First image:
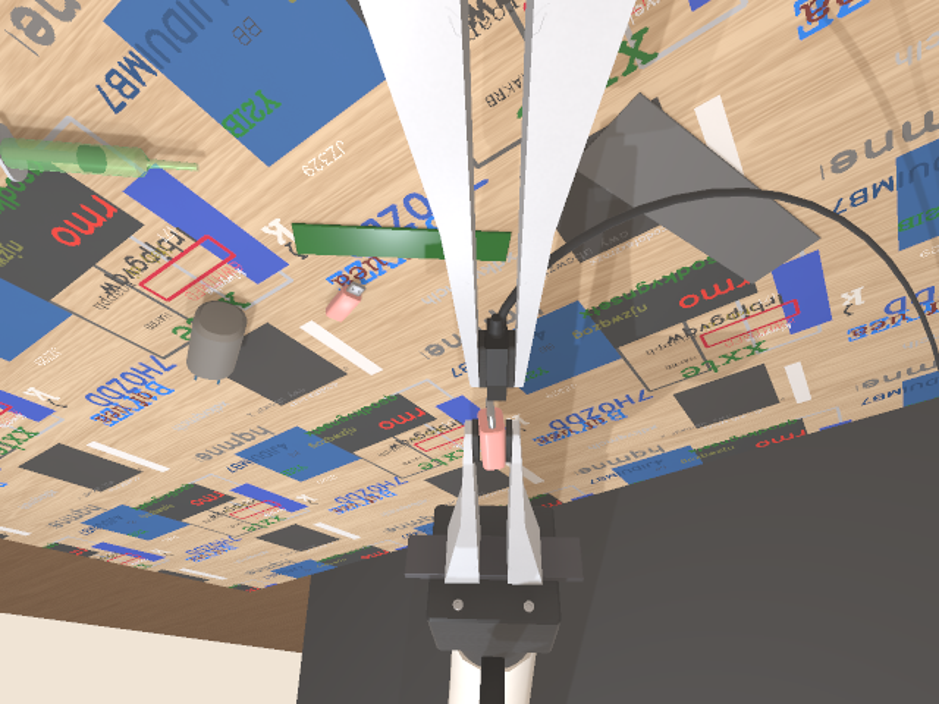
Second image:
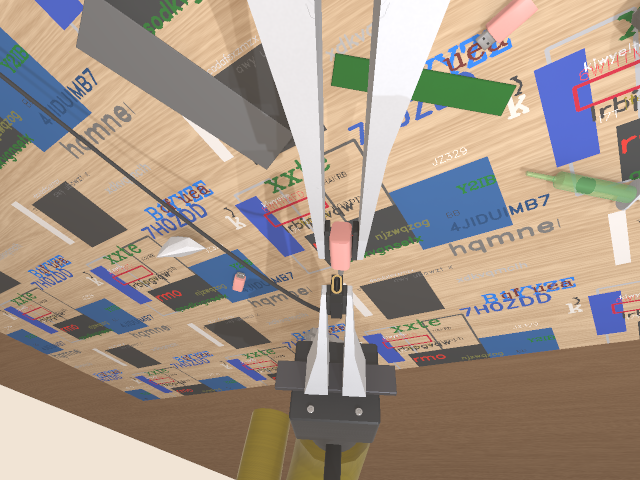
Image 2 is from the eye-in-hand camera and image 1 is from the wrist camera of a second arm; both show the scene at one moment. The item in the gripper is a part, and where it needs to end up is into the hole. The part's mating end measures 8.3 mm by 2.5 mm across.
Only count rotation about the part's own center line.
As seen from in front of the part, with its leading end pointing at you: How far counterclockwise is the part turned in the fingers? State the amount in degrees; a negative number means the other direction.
7
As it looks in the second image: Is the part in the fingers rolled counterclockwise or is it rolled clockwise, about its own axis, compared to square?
Clockwise
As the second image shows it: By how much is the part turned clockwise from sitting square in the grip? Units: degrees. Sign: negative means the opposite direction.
7
